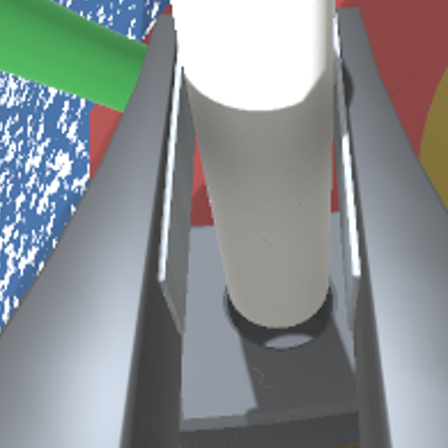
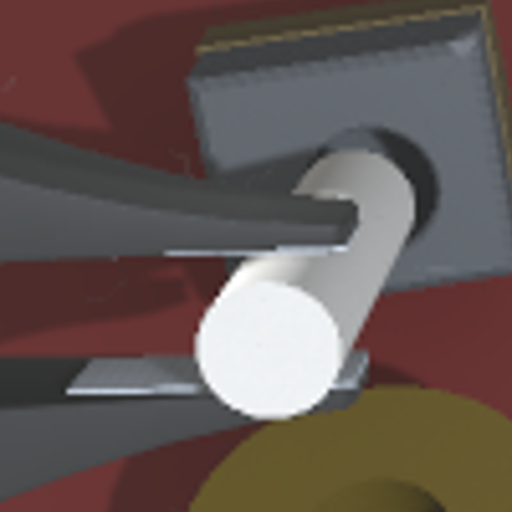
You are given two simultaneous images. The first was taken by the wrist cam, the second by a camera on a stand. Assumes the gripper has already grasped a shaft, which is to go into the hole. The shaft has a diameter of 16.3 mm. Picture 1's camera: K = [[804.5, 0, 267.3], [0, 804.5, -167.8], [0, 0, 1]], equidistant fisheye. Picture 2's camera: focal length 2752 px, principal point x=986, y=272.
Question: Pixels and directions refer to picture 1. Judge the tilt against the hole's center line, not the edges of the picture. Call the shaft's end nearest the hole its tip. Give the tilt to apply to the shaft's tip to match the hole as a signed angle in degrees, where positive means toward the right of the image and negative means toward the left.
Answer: -2°
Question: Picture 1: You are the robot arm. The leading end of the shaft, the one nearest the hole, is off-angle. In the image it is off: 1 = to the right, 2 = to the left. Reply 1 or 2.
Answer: 1
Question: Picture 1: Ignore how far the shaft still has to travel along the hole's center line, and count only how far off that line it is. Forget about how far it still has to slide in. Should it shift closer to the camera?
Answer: No
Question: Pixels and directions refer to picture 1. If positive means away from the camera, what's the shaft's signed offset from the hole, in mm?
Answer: -1.6 mm
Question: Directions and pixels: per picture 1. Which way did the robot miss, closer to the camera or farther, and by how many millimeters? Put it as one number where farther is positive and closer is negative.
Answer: -1.6 mm
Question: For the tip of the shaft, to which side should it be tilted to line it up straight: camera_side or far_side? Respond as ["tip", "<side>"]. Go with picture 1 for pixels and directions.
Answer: ["tip", "camera_side"]
